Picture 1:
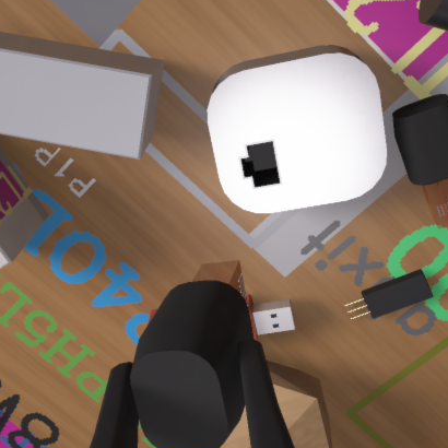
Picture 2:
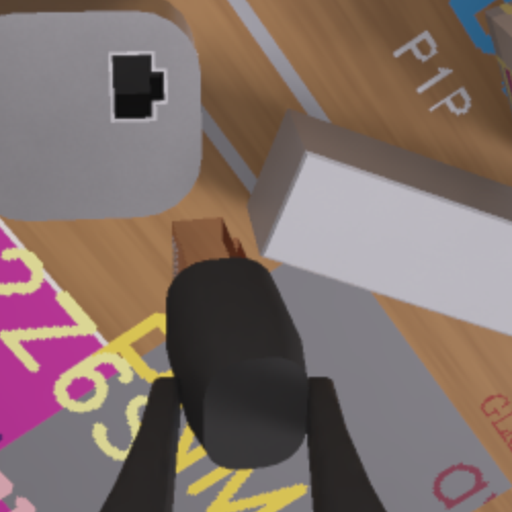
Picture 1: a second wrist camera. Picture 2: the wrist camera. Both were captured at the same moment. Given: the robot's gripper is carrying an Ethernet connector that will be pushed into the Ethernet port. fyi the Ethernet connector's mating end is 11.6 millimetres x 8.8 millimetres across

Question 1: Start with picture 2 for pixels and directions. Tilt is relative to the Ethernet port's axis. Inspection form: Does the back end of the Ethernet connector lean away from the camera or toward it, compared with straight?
The back end leans 5.7° away from the camera.

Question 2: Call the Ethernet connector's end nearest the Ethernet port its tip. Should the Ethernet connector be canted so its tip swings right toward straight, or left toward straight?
Right

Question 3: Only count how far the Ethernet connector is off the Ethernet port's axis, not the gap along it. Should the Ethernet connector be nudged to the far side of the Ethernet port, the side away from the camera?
No

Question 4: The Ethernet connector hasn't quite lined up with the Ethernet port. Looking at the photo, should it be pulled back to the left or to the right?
It should be pulled back to the left.

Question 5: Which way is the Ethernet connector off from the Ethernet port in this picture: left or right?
right
